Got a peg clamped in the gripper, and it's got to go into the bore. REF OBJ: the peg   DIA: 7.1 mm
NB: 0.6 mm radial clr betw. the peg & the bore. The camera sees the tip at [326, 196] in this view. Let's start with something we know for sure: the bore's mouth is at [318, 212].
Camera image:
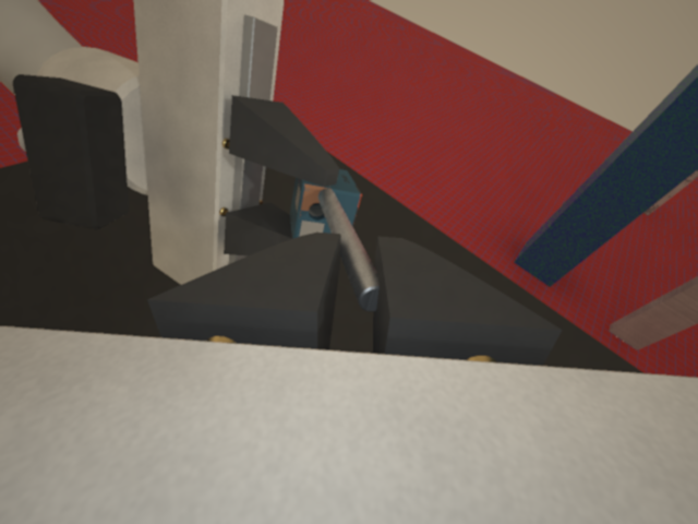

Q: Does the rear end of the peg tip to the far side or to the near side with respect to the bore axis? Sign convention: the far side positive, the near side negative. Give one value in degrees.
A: -1.4
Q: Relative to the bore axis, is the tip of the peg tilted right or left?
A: left
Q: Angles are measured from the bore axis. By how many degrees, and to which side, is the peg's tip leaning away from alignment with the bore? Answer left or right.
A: 1.7 degrees, left
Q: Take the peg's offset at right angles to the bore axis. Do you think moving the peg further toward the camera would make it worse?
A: Yes
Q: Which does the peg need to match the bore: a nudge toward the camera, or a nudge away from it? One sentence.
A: It needs a nudge away from the camera.
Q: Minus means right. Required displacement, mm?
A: 5.4 mm
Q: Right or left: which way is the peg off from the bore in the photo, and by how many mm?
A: Right, 5.4 mm
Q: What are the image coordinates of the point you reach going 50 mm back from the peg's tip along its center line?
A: [352, 252]
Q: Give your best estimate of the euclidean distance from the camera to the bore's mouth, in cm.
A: 13.9 cm
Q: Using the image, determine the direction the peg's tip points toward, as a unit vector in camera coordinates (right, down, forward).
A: [-0.22, -0.49, 0.84]
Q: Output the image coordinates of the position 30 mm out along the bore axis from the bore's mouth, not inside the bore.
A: [326, 245]
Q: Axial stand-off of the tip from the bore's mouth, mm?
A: 2.4 mm
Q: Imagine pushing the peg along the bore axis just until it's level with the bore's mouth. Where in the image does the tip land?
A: [325, 194]
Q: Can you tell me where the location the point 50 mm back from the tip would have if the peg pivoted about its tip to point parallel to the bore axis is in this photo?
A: [348, 258]
